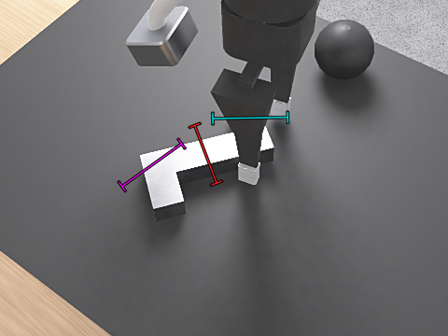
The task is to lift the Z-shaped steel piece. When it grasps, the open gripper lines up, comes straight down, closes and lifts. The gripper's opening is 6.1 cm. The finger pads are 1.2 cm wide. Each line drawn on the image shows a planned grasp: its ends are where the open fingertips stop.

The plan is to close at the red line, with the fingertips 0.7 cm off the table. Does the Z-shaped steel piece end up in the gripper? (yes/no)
yes
